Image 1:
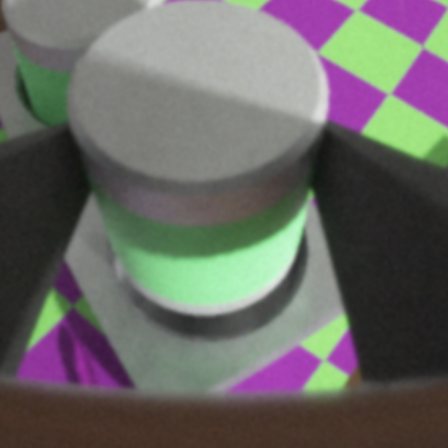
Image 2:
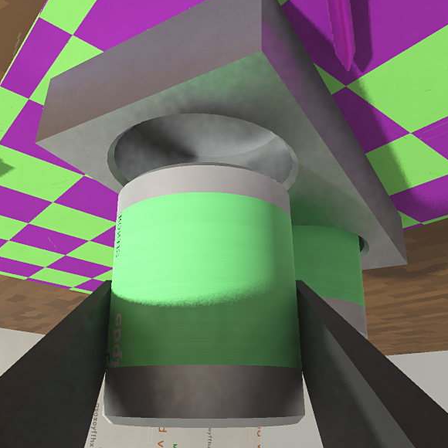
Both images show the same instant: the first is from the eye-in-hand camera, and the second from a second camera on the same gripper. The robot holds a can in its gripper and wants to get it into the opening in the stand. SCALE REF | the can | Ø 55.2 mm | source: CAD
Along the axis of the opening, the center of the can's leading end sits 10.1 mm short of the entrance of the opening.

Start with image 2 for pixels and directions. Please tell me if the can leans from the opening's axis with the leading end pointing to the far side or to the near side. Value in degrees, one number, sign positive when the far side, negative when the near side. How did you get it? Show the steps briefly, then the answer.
If it were straight, the can would be seen about 63° from end-on
It's seen about 67° from end-on
Its back end leans 67 - 63 = 4° to the far side, so its leading end points to the near side
=> -4

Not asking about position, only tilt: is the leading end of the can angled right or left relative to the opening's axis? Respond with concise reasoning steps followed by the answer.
Leading end at (203, 199)
50 mm back along its center line: (203, 357)
If it were straight, that would be at (194, 356)
The difference has a component of 9.6 px right
At about 3.5 px/mm, that's 9.6 / 3.5 = 2.7 mm
Its back end leans asin(2.7 / 50) = 3° that way, so its leading end points left
=> Left

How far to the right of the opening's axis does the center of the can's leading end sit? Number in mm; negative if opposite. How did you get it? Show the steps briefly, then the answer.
Leading end at (203, 199), opening at (202, 172)
Gap along the axis ≈ 10.1 mm
Pushed straight in, it lands at (205, 172)
Its miss has a component of 2.9 px right
Scale that way ≈ 2.96 px/mm
Offset = 2.9 / 2.96 = 1.0 mm
=> 1.0

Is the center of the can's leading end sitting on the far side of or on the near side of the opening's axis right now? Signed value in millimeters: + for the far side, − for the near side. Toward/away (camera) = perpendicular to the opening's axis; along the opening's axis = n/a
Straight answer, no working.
0.0
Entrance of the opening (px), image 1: (207, 244)
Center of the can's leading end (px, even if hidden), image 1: (205, 230)
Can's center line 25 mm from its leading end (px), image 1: (202, 186)
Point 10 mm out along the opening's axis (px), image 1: (208, 231)
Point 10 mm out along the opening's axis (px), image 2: (200, 198)
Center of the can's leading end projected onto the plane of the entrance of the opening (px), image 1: (204, 244)
